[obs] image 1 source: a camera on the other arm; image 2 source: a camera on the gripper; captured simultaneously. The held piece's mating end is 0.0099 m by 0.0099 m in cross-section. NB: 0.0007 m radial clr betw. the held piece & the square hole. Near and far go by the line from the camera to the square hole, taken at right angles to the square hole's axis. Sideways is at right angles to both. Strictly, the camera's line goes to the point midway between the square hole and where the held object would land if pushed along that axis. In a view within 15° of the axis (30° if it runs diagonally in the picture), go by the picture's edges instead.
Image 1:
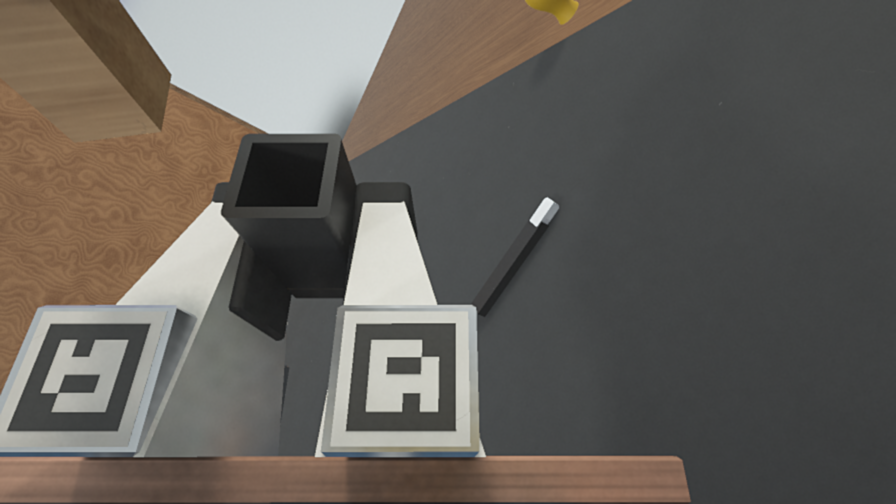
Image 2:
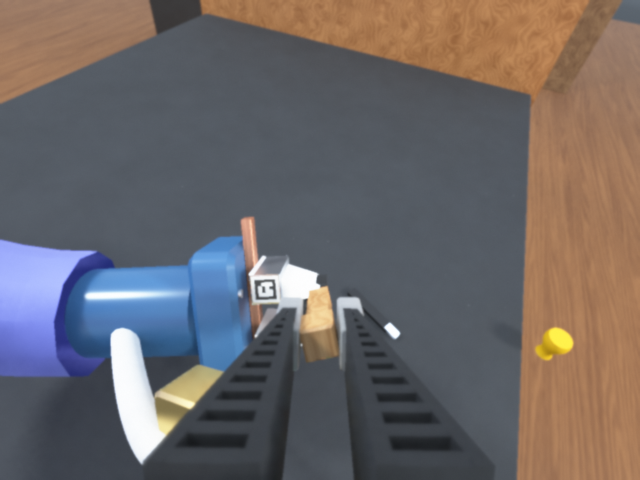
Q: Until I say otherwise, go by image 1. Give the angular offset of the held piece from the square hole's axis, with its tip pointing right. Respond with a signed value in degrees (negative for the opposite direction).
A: 0

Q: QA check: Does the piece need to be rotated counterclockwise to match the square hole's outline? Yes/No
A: No

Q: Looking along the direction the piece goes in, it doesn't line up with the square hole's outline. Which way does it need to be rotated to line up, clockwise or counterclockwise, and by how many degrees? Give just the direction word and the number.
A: clockwise 10

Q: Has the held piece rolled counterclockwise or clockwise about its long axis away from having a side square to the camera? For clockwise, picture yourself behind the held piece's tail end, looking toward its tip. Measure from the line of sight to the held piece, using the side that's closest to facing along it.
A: Clockwise

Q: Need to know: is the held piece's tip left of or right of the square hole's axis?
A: Left

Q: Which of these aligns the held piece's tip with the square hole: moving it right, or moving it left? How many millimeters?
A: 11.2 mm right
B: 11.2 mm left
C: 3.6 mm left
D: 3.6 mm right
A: A

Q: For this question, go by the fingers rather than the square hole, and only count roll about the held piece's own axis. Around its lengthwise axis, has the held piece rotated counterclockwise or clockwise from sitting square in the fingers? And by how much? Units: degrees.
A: 13 degrees counterclockwise

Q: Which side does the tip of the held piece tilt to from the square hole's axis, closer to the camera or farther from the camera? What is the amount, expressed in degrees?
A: 0 degrees

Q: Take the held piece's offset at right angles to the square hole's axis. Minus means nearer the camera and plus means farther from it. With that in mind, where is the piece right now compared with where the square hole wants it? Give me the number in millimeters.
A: +12.5 mm

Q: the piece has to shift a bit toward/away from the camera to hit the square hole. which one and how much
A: toward, 12.5 mm
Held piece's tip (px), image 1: x=128, y=110
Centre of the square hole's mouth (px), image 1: x=283, y=173
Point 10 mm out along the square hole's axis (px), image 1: x=255, y=122
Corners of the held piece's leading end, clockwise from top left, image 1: x=98, y=89, x=169, y=81, x=159, y=132, x=84, y=141
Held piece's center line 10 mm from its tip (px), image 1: x=65, y=39
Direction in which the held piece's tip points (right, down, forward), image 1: [0.00, 0.46, 0.89]
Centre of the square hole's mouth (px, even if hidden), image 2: x=317, y=318
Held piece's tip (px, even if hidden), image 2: x=320, y=296
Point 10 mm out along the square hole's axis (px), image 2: x=317, y=326
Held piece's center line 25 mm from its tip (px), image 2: x=319, y=316
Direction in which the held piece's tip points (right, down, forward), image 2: [0.01, -0.20, 0.98]
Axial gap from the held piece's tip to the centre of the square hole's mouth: 9.5 mm
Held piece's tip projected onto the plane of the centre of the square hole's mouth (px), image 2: x=320, y=290
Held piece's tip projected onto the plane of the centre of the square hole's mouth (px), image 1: x=171, y=159

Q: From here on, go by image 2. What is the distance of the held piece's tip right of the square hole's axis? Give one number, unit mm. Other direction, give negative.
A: +1.3

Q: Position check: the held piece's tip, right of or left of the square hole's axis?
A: Right

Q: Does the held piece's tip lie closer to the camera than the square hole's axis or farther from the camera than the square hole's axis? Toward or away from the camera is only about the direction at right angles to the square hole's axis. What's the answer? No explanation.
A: Closer

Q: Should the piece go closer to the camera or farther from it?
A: Farther
